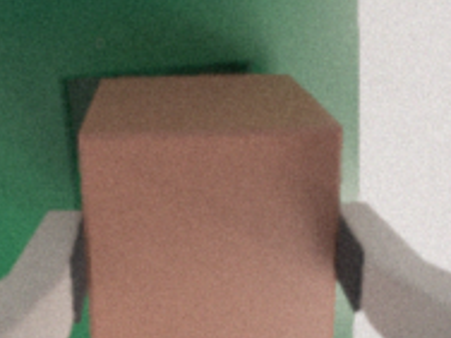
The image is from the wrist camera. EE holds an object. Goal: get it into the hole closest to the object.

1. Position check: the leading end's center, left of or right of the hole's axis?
right

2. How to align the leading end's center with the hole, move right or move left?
left

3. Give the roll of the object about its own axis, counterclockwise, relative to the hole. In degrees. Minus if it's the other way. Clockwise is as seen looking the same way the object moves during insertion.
-3

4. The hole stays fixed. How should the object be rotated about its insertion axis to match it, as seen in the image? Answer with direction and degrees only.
counterclockwise 3 degrees

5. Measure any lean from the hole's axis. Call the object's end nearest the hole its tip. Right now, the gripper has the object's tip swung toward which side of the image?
Right

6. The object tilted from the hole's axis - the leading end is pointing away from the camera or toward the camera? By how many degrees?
away, 6°

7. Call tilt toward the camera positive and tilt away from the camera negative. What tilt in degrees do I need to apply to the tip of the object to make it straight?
+6°

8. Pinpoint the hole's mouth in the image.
(163, 158)

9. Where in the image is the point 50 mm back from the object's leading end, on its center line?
(213, 253)

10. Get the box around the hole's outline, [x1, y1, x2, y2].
[63, 63, 254, 247]

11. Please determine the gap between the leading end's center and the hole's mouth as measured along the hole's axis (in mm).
6.3 mm

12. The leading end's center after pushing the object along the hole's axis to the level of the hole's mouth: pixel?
(194, 155)

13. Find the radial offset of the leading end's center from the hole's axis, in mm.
7.0 mm
